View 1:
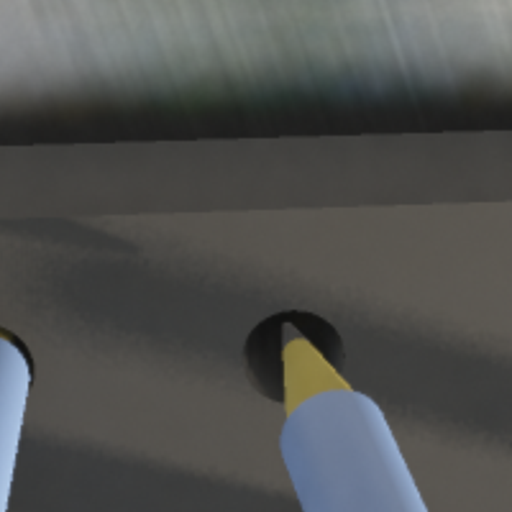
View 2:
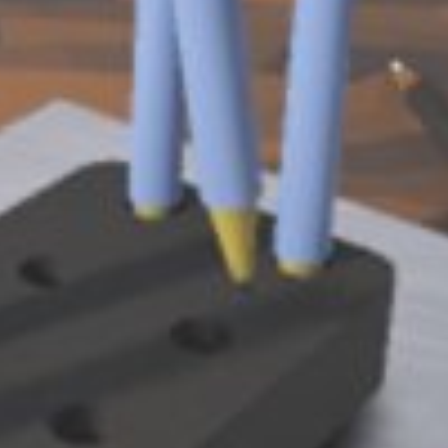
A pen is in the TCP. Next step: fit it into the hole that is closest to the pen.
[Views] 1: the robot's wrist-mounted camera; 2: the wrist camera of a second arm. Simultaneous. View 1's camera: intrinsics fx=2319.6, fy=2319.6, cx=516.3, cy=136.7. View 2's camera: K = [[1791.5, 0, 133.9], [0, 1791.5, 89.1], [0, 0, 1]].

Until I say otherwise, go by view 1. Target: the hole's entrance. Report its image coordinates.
(293, 357)
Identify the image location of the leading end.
(287, 326)
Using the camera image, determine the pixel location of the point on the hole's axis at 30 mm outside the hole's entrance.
(302, 487)
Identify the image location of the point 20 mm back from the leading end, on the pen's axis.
(328, 424)
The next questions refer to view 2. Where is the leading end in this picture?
(246, 301)
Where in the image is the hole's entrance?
(201, 335)
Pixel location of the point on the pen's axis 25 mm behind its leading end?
(230, 177)
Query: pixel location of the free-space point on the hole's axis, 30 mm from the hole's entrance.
(211, 180)
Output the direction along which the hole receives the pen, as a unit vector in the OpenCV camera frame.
[-0.04, 0.91, 0.42]
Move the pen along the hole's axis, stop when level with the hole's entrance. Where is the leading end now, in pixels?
(242, 349)
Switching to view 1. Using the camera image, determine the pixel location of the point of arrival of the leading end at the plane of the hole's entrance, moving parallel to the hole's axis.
(285, 290)
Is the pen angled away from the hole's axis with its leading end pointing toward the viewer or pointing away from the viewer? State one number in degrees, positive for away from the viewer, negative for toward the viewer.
-6
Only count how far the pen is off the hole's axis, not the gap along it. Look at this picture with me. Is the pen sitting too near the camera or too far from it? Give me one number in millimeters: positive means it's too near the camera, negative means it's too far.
+8.0 mm
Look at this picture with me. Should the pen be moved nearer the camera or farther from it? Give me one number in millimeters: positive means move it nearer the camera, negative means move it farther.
-8.0 mm
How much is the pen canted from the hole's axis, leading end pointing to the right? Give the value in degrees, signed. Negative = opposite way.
-10
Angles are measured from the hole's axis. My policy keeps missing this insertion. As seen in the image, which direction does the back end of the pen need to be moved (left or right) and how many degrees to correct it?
Left, 10 degrees
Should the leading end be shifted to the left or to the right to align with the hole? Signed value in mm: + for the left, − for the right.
-0.5
